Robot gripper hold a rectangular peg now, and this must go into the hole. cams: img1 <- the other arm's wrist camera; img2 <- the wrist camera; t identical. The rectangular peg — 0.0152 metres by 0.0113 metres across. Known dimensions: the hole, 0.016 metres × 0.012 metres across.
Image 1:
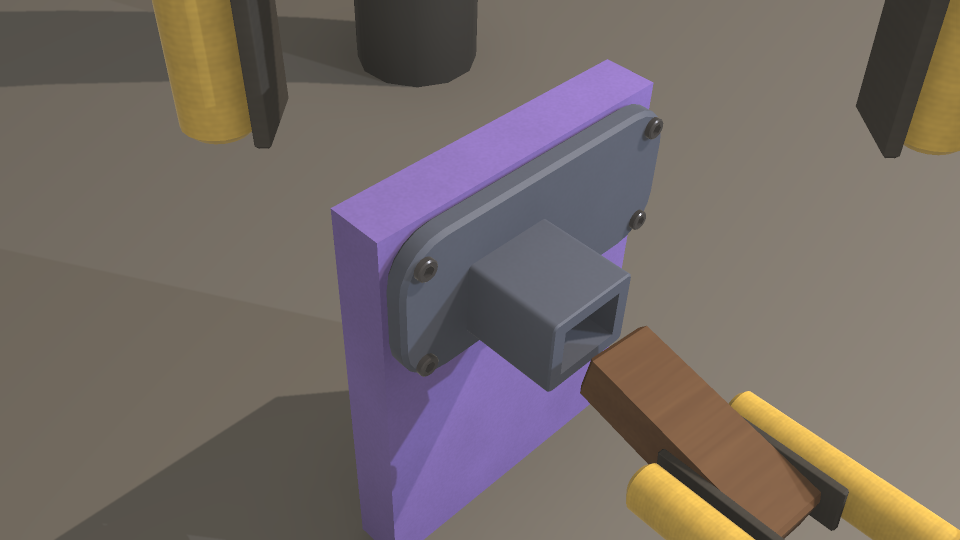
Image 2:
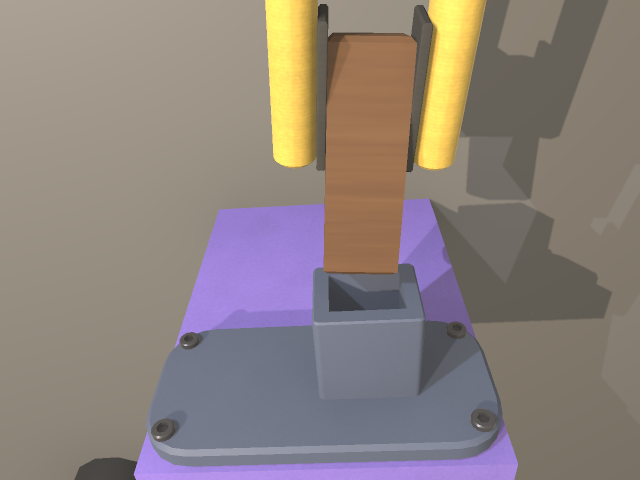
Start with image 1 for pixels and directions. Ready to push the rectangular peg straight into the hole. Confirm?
No. Tilt the rectangular peg's back end 9° toward the top of the picture and 5° to the near side, pivoting on its tip. Shift the rectangular peg 1 mm toward the top of the picture and 4 mm to the near side. Then push it straight in.

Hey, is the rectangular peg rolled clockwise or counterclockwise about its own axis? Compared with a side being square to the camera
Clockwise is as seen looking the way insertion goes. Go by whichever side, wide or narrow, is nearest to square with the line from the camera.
clockwise

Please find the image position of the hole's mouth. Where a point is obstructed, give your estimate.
(590, 333)

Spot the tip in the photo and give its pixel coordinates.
(609, 356)

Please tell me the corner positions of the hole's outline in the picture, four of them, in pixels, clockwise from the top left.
(565, 333), (619, 293), (612, 334), (560, 374)

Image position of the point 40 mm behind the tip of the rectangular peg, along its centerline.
(760, 506)

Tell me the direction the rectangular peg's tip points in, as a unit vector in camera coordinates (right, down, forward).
[-0.63, -0.65, 0.43]

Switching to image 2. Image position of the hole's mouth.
(365, 291)

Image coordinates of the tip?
(358, 263)

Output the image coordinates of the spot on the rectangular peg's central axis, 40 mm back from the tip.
(368, 71)

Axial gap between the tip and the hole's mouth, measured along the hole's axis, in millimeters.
5 mm

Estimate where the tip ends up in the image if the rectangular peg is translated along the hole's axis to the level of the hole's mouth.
(359, 280)

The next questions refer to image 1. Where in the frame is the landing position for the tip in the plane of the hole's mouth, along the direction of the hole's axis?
(592, 343)

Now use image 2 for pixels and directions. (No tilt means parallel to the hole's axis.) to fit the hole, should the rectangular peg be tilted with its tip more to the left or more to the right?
right

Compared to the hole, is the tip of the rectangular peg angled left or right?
Left.
